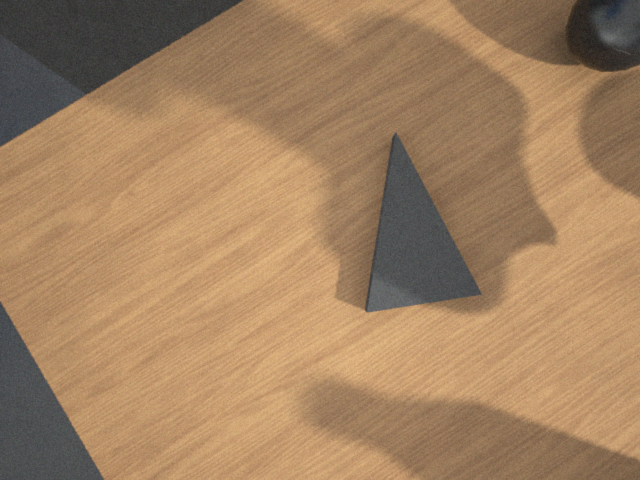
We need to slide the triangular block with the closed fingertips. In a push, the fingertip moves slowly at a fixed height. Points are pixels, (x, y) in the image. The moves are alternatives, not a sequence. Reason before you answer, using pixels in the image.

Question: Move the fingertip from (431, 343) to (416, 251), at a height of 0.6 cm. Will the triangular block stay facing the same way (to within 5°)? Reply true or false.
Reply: Center of mass: (412, 245)
Looking along the push, its line passes 0.2 cm right of the center of mass.
That leaves almost no lever to turn it.
Answer: true

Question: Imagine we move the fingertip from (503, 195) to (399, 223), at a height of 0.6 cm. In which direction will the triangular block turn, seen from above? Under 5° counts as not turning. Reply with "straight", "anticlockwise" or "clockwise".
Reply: Center of mass: (412, 245)
Looking along the push, its line passes 1.7 cm right of the center of mass.
Pushing on the right turns it counterclockwise.
Answer: anticlockwise

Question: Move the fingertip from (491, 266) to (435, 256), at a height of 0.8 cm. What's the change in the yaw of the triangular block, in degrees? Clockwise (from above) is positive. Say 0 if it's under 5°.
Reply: Center of mass: (412, 245)
Looking along the push, its line passes 0.5 cm left of the center of mass.
Pushing on the left turns it clockwise.
Answer: 18

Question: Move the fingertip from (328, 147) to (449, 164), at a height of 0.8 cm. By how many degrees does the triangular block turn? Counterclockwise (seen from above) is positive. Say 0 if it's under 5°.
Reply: Center of mass: (412, 245)
Looking along the push, its line passes 5.8 cm left of the center of mass.
Pushing on the left turns it clockwise.
Answer: -39

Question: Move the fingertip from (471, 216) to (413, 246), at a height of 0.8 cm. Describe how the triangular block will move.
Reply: Center of mass: (412, 245)
The line of the push goes through the center of mass.
That leaves almost no lever to turn it.
Answer: It slides along with almost no turn.
